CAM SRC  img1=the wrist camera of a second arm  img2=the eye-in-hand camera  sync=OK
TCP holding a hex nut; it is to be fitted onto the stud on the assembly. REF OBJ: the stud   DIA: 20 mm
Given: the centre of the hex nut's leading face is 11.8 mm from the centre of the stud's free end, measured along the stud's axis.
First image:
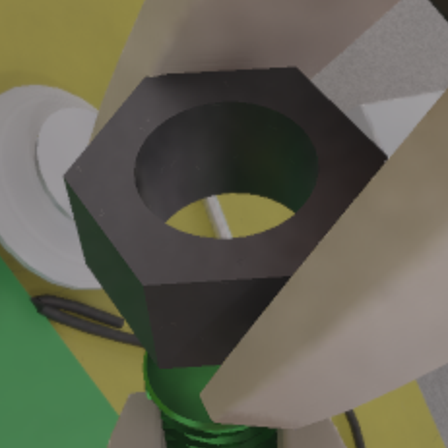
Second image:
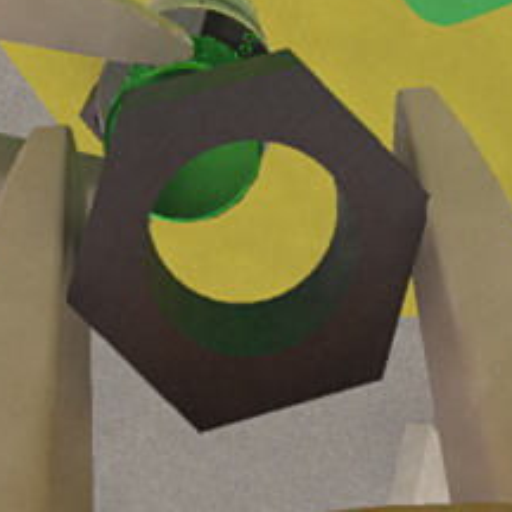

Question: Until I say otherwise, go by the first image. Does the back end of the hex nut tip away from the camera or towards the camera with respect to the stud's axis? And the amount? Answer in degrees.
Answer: away, 1°
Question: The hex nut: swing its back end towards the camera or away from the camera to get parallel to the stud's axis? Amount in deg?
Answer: towards, 1°
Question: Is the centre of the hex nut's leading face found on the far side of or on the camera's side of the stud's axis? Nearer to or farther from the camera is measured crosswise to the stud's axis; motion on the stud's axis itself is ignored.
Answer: far side
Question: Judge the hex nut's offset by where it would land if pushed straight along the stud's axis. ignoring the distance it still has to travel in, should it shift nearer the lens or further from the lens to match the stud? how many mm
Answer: nearer the lens, 8.0 mm
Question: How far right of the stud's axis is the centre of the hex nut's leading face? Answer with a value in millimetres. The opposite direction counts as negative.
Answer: 3.2
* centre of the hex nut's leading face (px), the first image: [233, 256]
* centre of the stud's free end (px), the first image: [216, 360]
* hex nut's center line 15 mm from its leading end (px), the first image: [227, 177]
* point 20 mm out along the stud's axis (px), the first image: [207, 272]
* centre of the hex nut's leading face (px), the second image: [243, 208]
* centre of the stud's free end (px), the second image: [183, 144]
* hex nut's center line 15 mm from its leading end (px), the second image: [250, 243]
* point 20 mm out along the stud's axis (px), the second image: [177, 178]
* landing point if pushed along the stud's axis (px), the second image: [241, 185]
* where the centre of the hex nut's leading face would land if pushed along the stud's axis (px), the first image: [236, 306]
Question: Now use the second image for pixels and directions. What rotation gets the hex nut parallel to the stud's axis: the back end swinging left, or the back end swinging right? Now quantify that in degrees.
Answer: left, 1°
